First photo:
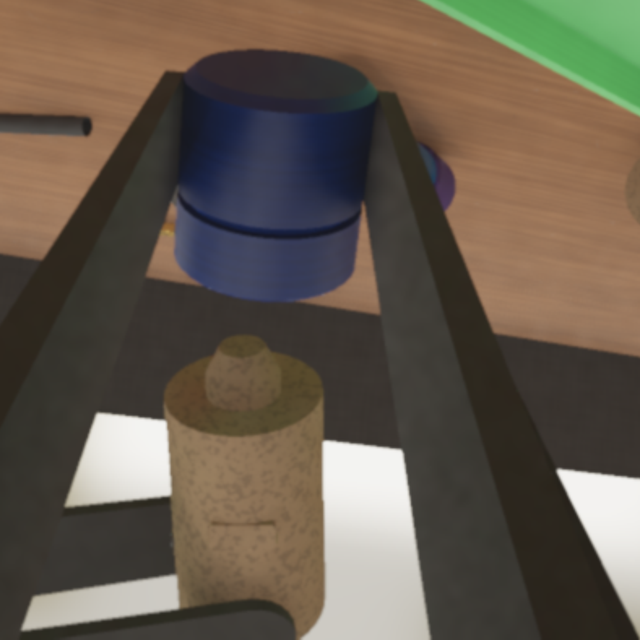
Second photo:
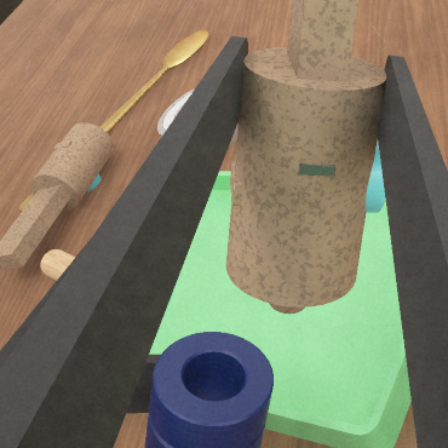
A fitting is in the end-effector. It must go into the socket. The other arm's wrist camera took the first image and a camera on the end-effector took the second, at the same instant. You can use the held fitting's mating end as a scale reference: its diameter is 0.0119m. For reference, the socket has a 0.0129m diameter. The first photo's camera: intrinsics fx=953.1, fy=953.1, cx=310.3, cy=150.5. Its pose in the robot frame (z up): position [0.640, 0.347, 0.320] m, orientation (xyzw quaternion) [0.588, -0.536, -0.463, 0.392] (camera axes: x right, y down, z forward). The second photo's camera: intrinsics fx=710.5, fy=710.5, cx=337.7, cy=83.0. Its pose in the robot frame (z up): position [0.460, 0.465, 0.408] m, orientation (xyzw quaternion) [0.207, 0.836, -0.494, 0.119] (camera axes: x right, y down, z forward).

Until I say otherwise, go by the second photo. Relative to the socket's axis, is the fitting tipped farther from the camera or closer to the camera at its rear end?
Farther

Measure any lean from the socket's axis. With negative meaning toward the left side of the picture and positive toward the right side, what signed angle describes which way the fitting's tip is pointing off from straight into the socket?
+4°
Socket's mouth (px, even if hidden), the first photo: (264, 257)
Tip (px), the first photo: (241, 346)
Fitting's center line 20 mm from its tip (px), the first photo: (246, 455)
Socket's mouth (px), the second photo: (214, 373)
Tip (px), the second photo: (287, 302)
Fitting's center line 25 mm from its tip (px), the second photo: (301, 187)
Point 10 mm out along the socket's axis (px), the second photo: (220, 337)
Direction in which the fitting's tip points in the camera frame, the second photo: [-0.12, 0.95, 0.30]
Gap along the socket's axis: 21.6 mm
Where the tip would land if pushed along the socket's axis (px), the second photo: (270, 383)
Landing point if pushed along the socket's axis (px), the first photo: (252, 220)

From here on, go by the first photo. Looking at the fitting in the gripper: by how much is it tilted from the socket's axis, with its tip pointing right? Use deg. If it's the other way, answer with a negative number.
-7

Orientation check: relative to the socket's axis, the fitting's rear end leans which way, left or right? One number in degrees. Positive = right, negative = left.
7
